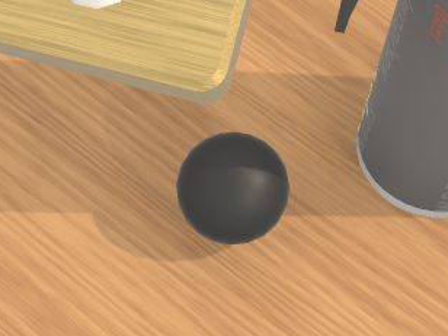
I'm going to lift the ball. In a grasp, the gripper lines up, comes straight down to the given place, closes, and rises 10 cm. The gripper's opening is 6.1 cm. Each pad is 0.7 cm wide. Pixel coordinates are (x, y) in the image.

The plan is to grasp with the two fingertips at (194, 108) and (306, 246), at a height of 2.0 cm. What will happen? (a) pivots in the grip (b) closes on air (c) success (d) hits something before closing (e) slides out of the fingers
c
